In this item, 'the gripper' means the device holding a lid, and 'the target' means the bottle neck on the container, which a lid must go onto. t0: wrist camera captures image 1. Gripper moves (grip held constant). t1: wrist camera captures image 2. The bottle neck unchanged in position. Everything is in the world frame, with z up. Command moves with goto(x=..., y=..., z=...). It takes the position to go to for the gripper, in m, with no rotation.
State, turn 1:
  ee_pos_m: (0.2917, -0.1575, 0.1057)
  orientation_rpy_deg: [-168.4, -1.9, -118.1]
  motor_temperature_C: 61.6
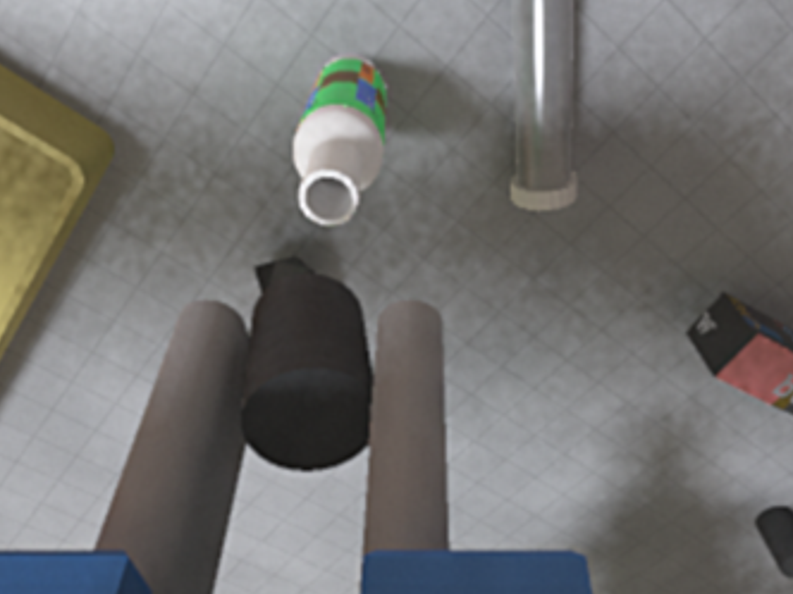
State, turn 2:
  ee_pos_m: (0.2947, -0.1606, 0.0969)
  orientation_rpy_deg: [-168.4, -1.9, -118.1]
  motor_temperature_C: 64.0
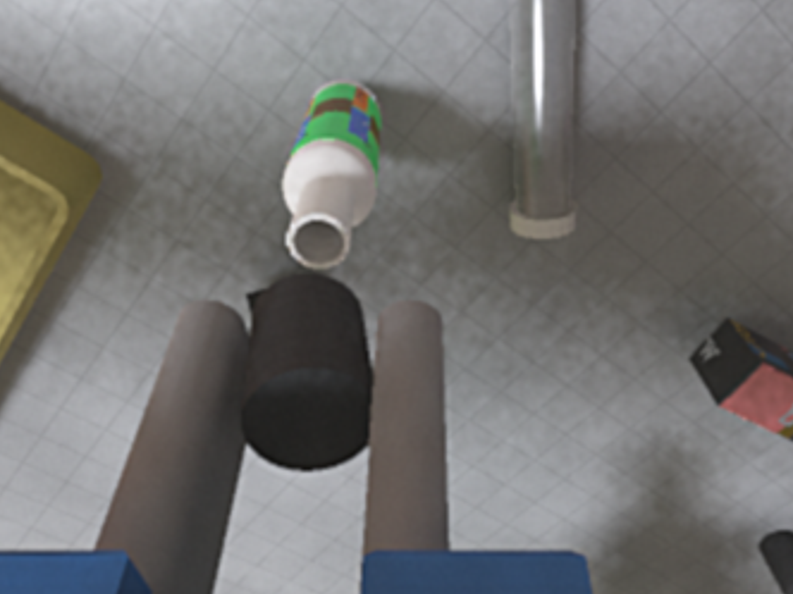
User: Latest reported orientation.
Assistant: [-168.4, -1.9, -118.1]
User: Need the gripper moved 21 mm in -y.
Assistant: goto(x=0.2947, y=-0.1816, z=0.0969)
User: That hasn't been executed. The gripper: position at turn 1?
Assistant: (0.2917, -0.1575, 0.1057)
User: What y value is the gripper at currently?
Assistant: -0.1606
